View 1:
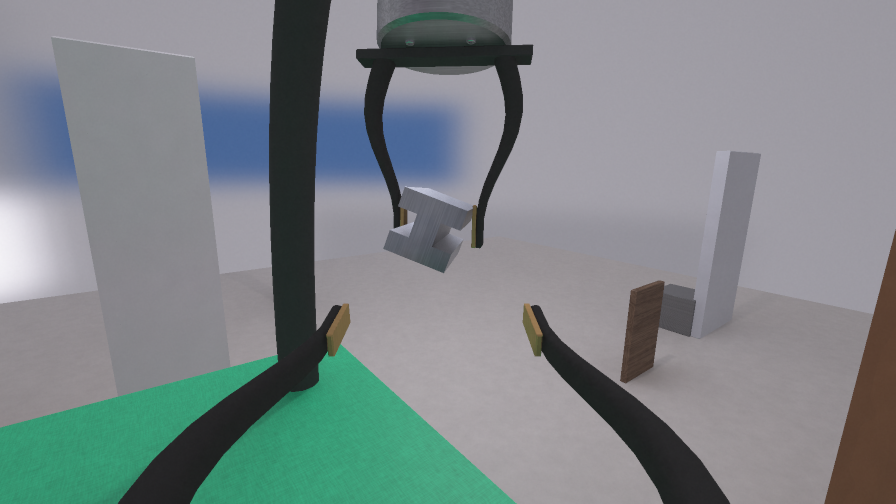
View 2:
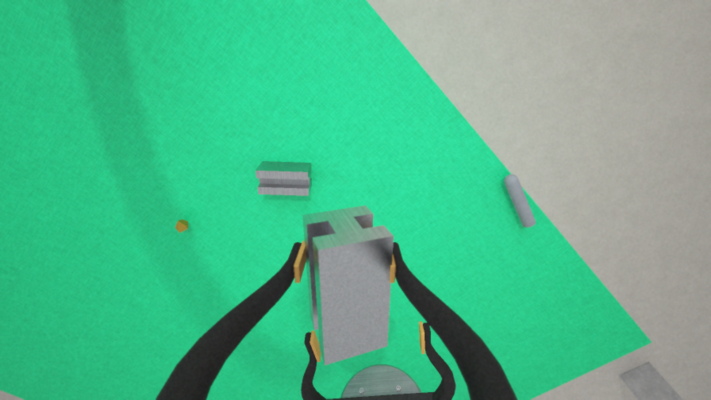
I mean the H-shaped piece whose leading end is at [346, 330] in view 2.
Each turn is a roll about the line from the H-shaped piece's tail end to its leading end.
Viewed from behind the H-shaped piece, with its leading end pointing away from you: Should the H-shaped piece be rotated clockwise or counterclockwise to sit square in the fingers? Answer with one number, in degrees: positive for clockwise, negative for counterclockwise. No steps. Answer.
20

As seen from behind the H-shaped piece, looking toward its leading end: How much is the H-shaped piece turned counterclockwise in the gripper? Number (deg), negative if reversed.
20
